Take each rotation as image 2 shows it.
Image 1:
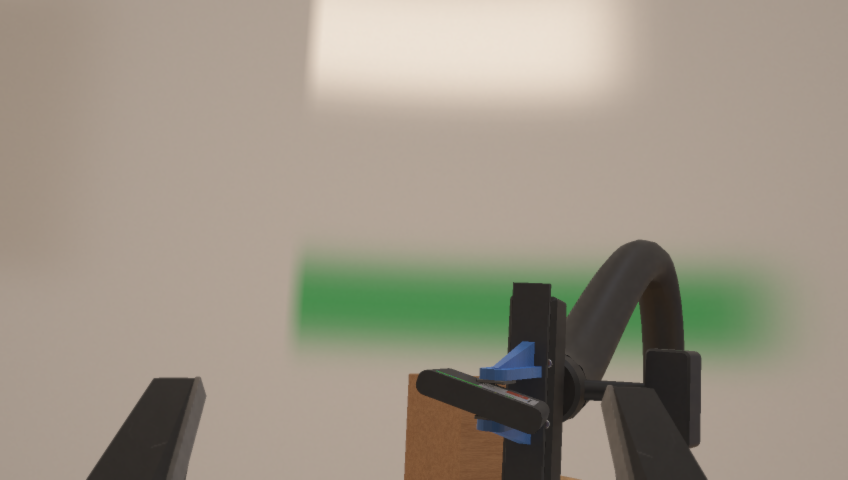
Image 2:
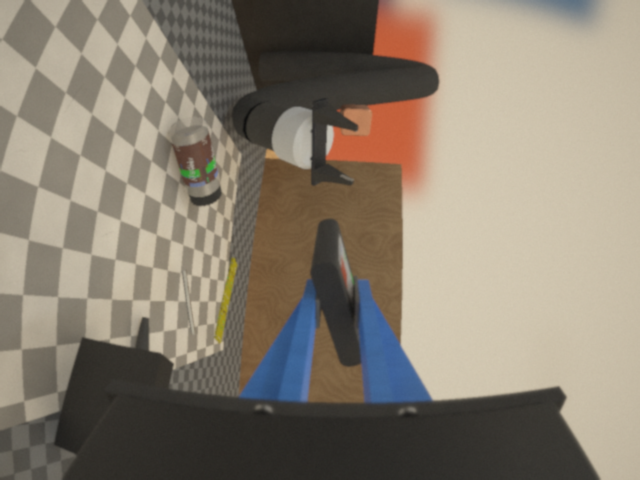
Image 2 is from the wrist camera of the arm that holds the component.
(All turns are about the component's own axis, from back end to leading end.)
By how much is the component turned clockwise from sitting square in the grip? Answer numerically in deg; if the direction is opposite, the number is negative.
-14.9
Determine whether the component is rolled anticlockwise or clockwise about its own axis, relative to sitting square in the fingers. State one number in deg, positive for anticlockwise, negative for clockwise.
14.9
